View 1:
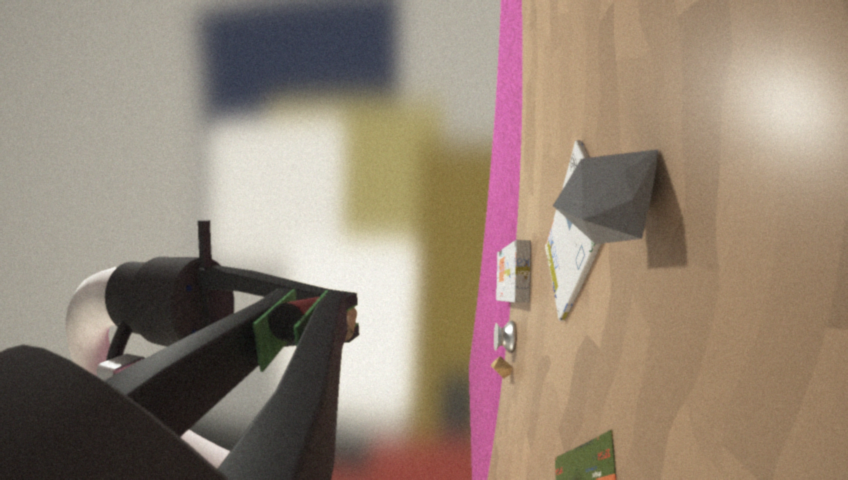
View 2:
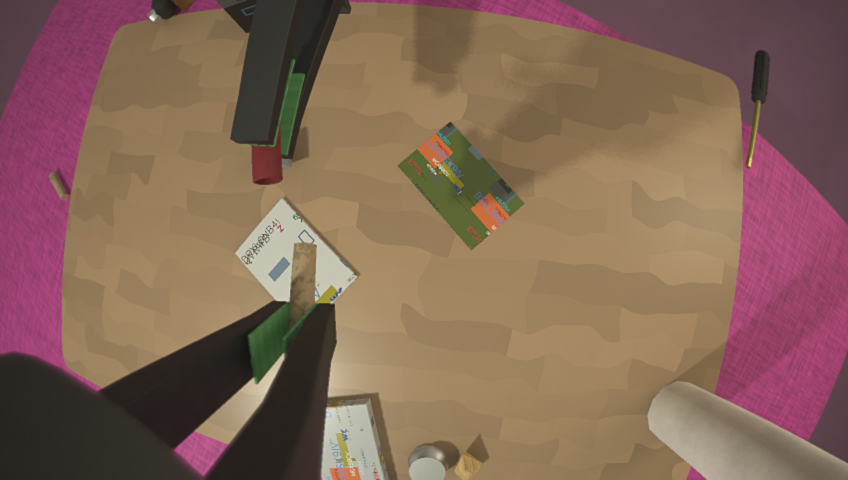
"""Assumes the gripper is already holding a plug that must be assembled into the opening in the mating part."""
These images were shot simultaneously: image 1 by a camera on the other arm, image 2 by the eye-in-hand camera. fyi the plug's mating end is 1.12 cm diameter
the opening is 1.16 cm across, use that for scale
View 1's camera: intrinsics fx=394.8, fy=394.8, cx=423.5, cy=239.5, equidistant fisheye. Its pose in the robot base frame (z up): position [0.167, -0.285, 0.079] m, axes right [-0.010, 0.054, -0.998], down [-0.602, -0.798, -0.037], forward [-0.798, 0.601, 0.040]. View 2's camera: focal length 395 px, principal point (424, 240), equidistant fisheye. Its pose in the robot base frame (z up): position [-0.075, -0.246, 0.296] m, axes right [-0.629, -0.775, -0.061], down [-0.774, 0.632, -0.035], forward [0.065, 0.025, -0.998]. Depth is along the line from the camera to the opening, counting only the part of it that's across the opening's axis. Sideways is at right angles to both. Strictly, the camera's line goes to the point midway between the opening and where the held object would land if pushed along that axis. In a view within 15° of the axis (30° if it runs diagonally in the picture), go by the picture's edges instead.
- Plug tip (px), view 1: (343, 332)
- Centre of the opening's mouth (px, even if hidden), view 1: (321, 311)
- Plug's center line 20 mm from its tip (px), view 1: (346, 323)
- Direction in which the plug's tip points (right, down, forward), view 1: [0.13, 0.04, -0.99]
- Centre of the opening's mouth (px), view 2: (267, 181)
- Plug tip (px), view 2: (305, 244)
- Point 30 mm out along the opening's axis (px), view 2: (272, 247)
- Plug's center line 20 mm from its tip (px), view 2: (302, 289)
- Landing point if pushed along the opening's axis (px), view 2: (299, 178)
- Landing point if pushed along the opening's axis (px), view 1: (330, 340)
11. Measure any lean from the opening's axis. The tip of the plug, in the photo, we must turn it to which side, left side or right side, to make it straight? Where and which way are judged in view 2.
left
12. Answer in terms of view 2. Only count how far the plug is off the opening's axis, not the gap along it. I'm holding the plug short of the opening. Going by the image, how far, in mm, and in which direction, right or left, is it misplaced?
14.7 mm, right
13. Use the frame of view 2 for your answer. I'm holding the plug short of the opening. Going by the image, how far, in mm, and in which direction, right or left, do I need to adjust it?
14.7 mm, left
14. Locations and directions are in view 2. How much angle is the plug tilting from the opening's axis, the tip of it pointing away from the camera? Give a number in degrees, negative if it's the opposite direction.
5
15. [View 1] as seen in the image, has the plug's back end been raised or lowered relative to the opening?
it's been raised.
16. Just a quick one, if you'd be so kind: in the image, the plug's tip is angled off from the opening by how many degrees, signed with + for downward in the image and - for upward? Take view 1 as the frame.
+11°
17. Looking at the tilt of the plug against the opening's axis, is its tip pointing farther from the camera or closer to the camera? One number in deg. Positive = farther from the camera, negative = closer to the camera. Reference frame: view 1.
-4
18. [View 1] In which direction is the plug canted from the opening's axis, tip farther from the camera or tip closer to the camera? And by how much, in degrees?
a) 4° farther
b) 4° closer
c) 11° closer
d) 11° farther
b
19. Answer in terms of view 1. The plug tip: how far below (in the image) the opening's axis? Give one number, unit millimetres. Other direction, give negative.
14.6
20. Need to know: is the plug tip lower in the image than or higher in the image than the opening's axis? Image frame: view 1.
Lower
